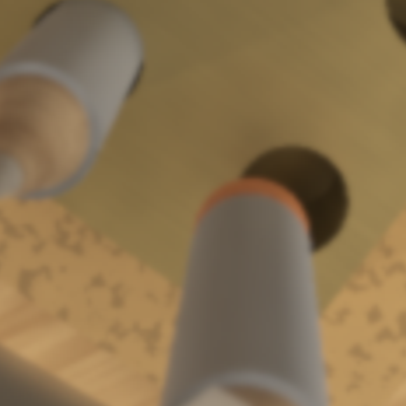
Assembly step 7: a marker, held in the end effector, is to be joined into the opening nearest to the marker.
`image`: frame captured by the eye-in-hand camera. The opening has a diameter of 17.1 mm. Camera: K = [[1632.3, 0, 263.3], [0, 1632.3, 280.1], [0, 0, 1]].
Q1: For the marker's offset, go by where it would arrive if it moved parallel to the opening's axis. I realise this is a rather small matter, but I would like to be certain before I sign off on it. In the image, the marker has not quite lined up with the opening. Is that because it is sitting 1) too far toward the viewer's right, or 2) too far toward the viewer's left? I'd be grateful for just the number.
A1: 2
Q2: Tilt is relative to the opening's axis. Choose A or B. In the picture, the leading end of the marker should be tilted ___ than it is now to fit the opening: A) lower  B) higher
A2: B
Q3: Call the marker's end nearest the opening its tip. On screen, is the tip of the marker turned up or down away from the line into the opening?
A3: down
